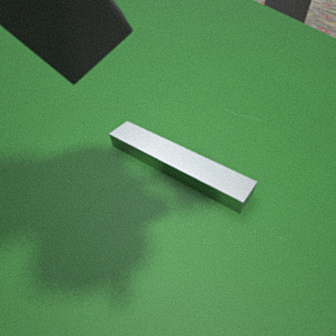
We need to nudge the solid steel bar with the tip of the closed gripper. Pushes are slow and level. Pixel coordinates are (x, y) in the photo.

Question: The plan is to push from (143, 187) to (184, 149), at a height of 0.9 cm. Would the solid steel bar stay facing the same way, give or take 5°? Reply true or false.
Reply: false
